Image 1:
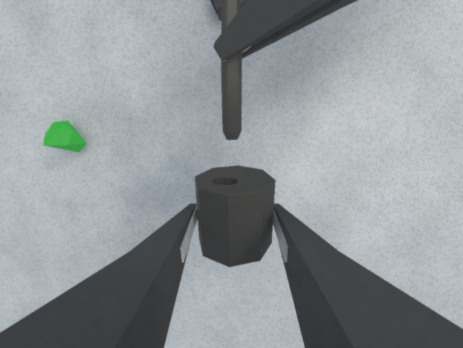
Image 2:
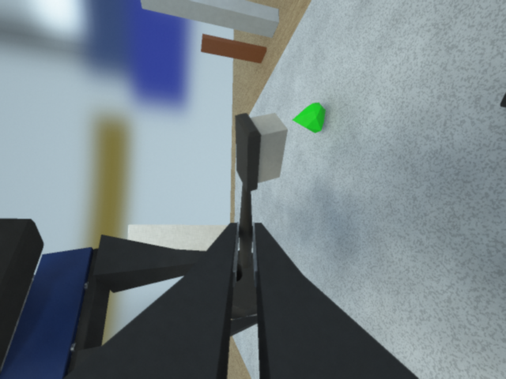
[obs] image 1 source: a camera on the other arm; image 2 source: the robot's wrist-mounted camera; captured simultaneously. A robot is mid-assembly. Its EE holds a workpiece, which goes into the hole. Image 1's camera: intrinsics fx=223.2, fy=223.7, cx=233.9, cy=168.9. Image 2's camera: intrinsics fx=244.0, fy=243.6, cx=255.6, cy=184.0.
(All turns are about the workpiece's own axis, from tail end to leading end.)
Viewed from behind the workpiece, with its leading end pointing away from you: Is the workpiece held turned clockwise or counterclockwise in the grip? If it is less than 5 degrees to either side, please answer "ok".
counterclockwise
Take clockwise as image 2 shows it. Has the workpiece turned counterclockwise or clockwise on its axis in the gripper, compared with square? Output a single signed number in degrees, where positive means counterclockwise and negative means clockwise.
21.1
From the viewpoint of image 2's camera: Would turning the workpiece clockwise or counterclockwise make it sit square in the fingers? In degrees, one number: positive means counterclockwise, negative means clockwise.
-21.1
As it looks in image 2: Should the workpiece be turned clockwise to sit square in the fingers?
yes
